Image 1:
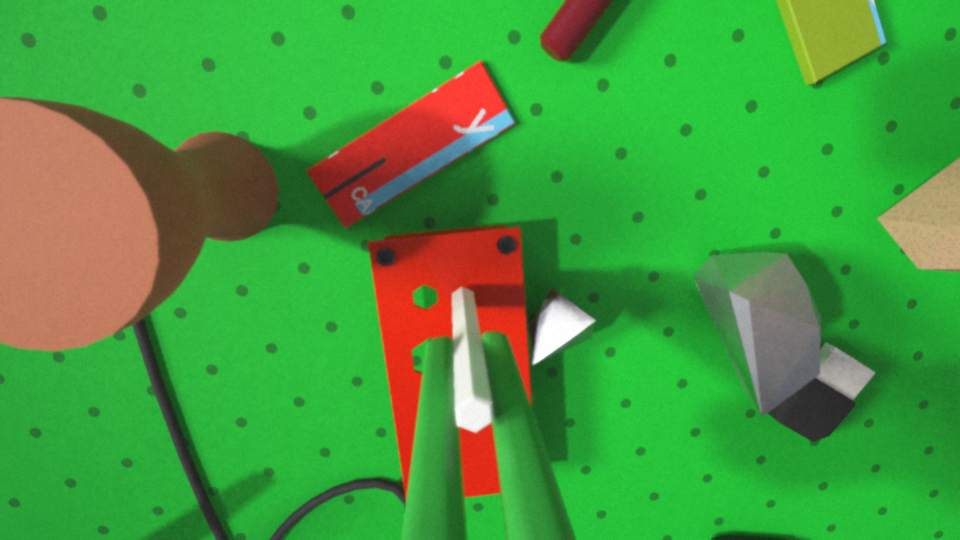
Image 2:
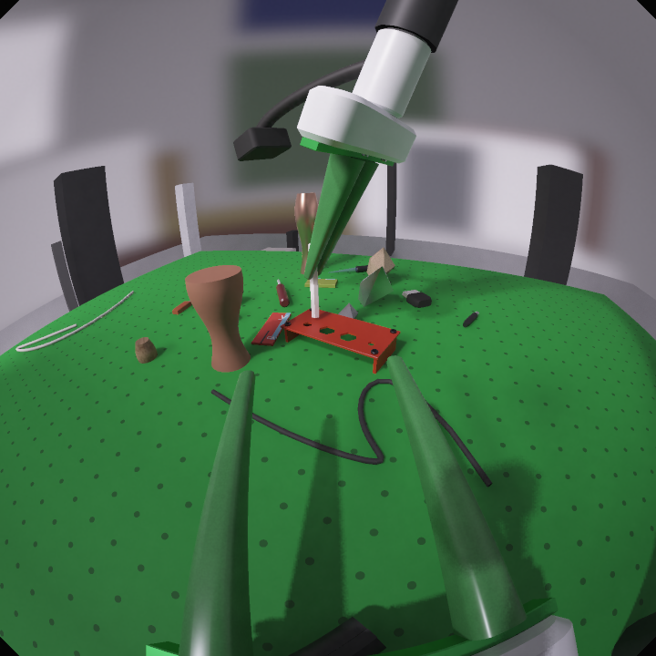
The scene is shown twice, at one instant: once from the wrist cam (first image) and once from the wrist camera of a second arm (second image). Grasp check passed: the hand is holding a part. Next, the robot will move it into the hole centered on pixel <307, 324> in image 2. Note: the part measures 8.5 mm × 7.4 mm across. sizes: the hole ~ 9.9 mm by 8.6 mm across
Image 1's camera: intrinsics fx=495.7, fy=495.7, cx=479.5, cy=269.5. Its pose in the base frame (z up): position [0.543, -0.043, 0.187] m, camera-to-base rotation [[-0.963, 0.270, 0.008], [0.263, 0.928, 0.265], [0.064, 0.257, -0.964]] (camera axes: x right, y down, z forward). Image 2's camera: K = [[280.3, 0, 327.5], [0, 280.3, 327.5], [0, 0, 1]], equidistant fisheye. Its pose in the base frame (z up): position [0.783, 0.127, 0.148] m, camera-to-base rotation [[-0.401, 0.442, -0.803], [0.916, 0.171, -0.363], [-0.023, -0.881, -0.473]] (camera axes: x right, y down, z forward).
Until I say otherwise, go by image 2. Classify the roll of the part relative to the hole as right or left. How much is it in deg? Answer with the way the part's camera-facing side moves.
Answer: 0 degrees

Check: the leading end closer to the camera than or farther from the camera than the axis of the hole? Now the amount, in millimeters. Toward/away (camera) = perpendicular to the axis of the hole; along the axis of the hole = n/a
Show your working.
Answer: Image 2: leading end at [315, 316], hole at [307, 324]
Image 1: leading end at [463, 297], hole at [425, 297]
Let g be the gap along the axis, d the offset away from image 2's camera, and s the offset to the right in image 2
s ≈ 8.6 mm
In image 2 it looks 7.0 mm out along the axis: 0.89 g + 0.46 d - 0.01 s = 7.0
In image 1 it looks -1.6 mm out along the axis: 0.31 g - 0.75 d + 0.58 s = -1.6
Solving: g = 2.8 mm, d = 9.9 mm
So: Farther, 9.9 mm

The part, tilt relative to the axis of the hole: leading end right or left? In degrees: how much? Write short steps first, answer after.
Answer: Leading end at [315, 316]
30 mm back along its center line: [314, 289]
If it were straight, that would be at [314, 289]
The difference has a component of 0.0 px right
At about 1.02 px/mm, that's 0.0 / 1.02 = 0.0 mm
Its tail end leans asin(0.0 / 30) = 0° that way
So: 0 degrees

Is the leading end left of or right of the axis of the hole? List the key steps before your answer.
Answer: Leading end at [315, 316], hole at [307, 324]
Gap along the axis ≈ 2.8 mm
Pushed straight in, it lands at [315, 319]
Its miss has a component of 8.5 px right
Scale that way ≈ 0.99 px/mm
Offset = 8.5 / 0.99 = 8.6 mm
So: Right
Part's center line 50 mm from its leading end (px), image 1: [469, 360]
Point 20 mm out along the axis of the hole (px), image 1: [422, 317]
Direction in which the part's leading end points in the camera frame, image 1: [-0.06, -0.26, 0.96]
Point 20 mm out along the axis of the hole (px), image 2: [306, 305]
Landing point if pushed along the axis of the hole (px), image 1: [462, 295]
